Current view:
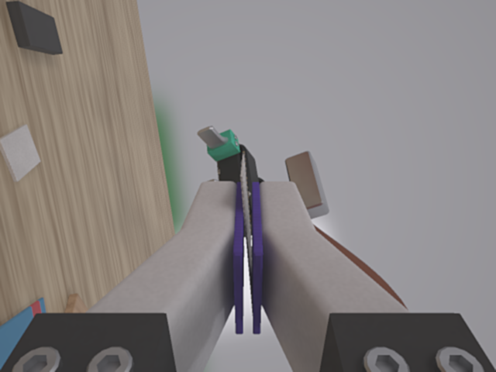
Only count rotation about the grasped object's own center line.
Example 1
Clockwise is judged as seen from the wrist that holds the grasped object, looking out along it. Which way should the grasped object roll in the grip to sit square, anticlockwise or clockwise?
clockwise

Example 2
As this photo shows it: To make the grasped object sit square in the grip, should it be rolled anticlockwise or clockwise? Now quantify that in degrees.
5 degrees clockwise

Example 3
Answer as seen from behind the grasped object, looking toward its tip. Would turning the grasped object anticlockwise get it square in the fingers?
no
